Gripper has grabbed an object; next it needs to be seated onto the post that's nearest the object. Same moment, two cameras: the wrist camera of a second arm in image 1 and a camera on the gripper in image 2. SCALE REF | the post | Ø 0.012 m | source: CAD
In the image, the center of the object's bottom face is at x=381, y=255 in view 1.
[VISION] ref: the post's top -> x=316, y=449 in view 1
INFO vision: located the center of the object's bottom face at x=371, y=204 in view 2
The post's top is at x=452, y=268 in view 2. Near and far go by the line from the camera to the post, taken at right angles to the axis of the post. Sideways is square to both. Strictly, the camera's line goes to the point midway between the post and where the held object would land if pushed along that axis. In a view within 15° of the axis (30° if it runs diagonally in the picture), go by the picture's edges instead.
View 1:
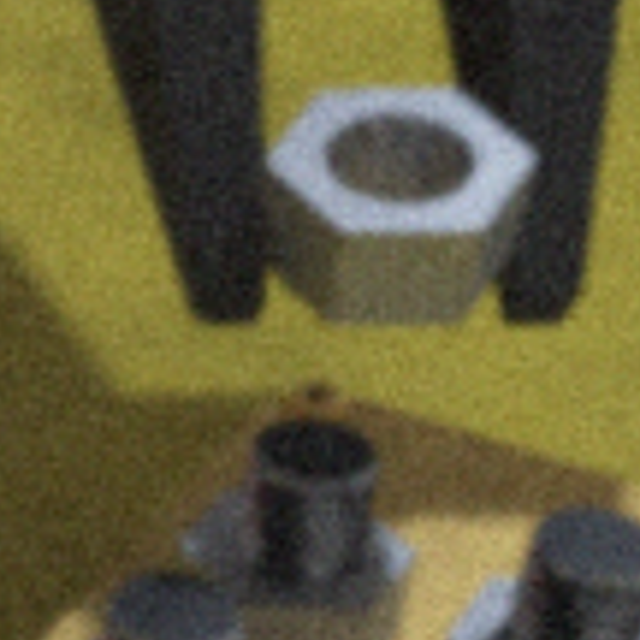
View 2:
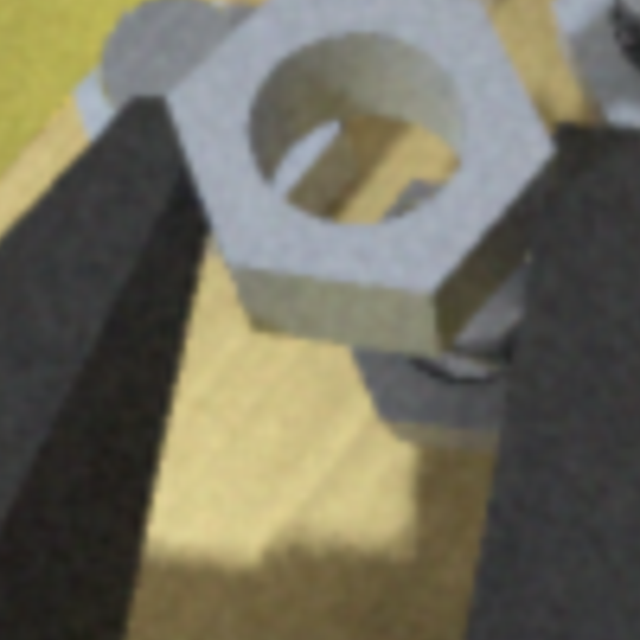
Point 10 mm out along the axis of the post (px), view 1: x=335, y=354
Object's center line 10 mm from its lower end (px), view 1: x=399, y=160
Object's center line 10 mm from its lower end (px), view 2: x=357, y=127
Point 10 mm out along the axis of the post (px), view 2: x=434, y=229
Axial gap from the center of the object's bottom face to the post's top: 19.2 mm
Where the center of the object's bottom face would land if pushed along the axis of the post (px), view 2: x=413, y=283
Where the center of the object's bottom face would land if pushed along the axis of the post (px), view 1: x=343, y=442
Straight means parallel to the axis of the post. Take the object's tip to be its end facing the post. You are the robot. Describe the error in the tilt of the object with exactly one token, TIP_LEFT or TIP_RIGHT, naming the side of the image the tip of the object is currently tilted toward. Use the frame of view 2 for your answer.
TIP_LEFT
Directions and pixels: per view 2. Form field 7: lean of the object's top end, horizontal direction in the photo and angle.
Right, 7.5°
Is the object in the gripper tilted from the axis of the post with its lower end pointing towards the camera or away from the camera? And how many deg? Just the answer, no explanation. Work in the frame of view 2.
6.3° towards
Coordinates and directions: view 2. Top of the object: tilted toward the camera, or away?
Away
